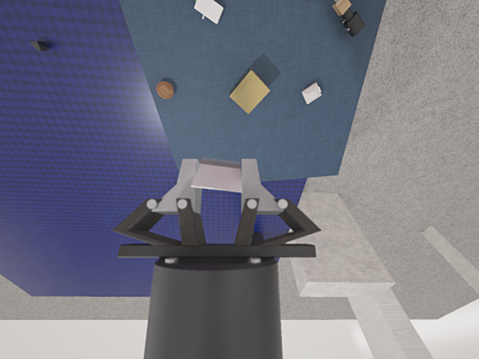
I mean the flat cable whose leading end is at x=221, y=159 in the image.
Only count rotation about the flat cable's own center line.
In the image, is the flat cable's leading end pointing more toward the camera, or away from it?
away
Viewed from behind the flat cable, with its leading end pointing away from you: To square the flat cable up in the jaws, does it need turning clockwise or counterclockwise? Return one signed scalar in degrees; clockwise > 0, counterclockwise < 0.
-9
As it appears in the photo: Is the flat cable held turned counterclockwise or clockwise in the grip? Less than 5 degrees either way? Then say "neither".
clockwise
